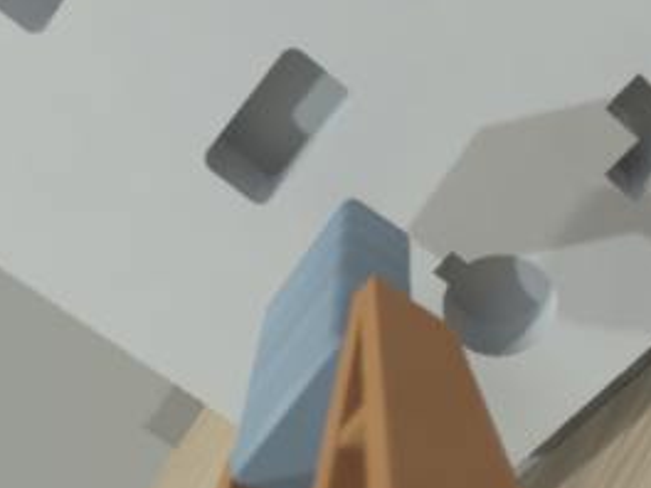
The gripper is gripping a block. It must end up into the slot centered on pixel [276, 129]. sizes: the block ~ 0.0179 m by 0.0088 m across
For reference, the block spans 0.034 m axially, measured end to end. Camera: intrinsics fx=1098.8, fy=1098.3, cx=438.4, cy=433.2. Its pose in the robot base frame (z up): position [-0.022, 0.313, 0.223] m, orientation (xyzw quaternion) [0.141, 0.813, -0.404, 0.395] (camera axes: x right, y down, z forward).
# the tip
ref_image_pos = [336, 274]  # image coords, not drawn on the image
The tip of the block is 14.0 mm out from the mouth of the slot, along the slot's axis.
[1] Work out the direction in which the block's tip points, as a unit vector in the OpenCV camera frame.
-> [-0.03, -0.53, 0.85]
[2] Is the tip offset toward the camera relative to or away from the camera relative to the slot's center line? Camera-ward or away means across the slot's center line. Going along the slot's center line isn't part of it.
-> away
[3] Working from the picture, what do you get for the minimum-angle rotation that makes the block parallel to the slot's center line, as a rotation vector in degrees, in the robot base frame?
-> [1, 0, -3]
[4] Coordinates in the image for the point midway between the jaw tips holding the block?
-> [337, 393]
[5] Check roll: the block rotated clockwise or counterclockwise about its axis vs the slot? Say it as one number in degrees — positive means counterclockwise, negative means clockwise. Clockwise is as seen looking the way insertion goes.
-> 4
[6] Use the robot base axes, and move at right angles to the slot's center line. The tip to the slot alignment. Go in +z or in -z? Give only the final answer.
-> +z
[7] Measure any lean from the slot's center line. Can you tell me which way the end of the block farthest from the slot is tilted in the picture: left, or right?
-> Right
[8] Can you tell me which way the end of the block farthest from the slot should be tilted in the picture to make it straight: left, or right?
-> Left
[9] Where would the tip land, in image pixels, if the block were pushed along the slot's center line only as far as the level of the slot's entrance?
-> [347, 224]
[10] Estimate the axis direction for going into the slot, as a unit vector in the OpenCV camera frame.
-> [0.01, -0.56, 0.83]
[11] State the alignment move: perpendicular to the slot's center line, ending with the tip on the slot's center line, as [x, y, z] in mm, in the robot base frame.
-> [-3.9, -0.5, 13.7]
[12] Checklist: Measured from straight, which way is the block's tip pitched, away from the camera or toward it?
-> The tip is pitched 3° away from the camera.
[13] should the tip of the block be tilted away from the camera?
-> no
